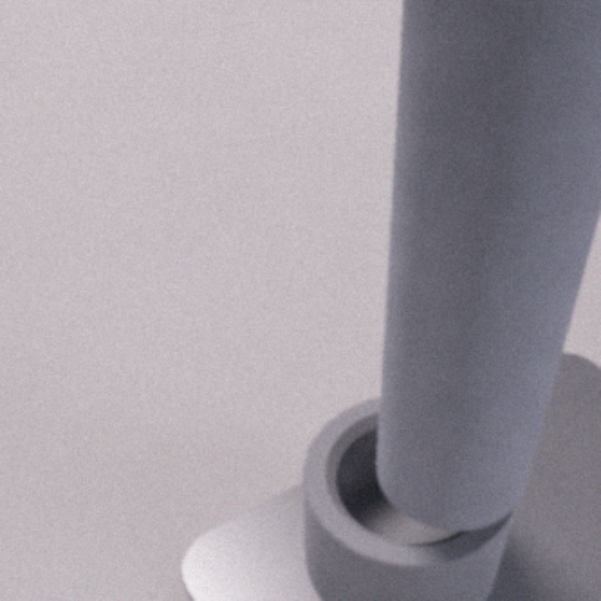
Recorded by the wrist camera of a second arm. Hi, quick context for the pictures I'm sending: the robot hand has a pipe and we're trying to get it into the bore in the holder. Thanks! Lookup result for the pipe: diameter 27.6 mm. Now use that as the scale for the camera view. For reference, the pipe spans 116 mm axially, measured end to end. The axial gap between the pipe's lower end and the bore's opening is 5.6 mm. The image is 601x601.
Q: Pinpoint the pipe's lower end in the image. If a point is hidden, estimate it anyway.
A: [451, 467]

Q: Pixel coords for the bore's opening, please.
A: [411, 473]

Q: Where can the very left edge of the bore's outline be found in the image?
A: [337, 461]

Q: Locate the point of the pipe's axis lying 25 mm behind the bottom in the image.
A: [467, 373]

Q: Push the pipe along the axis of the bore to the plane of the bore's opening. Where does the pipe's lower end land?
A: [448, 486]

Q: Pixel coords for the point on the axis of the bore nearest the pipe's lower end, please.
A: [414, 454]

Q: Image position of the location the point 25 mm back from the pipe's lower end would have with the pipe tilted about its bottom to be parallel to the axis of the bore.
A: [469, 373]

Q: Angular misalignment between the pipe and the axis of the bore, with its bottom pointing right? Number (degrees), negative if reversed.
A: 1

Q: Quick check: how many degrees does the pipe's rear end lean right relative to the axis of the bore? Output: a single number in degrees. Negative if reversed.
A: -1

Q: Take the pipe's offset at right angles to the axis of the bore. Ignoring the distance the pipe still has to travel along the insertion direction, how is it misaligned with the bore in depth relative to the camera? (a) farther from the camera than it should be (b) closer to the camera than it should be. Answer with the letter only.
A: b
